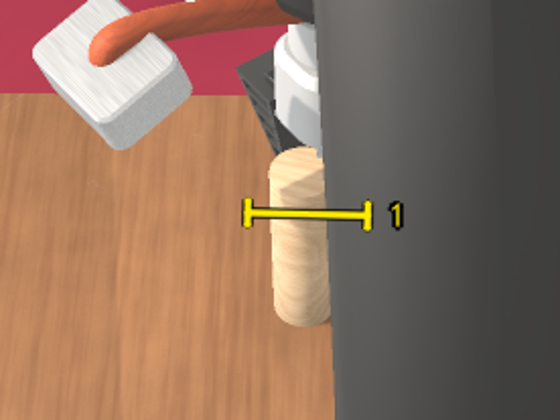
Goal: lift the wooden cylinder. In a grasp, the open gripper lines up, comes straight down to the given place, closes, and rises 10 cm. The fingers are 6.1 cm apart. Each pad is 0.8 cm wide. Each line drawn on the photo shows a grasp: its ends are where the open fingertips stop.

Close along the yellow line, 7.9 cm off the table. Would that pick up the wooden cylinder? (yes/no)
yes
